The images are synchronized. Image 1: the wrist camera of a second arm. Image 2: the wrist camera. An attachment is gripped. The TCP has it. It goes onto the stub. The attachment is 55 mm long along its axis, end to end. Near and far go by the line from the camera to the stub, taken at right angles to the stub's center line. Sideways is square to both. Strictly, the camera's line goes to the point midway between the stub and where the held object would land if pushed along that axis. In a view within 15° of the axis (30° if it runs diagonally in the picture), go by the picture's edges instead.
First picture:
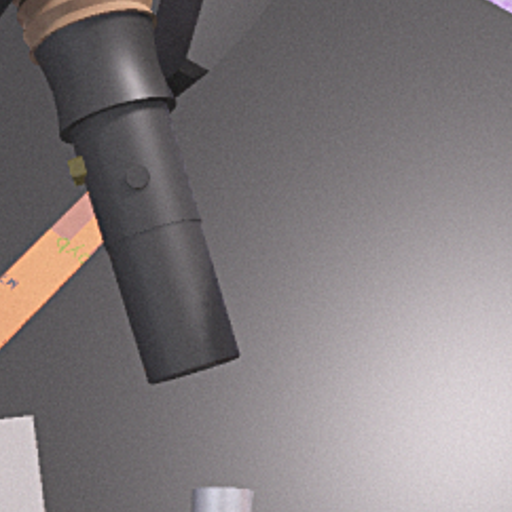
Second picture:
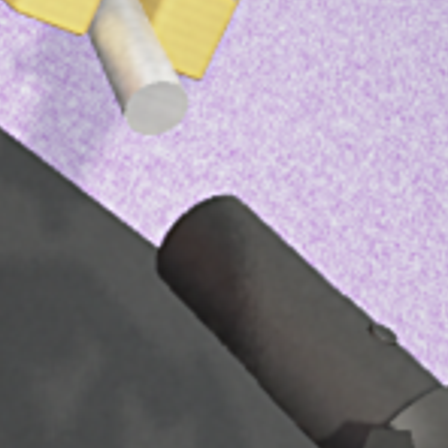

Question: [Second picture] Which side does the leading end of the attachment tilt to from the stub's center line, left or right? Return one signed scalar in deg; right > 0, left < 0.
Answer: -17.2

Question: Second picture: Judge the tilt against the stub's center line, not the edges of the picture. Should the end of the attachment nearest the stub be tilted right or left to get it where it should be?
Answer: right

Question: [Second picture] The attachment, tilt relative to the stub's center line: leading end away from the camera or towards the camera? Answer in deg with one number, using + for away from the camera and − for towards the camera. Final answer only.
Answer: -10.0

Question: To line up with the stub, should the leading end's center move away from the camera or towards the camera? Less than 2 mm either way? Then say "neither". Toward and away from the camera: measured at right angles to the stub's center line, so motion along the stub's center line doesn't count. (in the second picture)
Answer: Towards

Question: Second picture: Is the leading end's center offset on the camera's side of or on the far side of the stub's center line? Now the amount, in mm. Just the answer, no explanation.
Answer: 6.4 mm to the far side
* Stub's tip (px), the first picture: (222, 489)
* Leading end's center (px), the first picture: (195, 371)
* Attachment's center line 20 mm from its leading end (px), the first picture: (149, 222)
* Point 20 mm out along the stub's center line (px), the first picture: (226, 332)
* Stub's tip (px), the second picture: (156, 108)
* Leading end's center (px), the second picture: (200, 238)
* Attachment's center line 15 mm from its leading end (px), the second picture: (286, 323)
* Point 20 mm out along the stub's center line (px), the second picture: (209, 218)
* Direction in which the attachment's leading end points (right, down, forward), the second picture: [-0.55, -0.58, 0.60]
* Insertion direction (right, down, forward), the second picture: [-0.24, -0.63, 0.74]
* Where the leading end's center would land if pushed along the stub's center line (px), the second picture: (160, 152)
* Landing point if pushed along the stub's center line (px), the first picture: (192, 492)
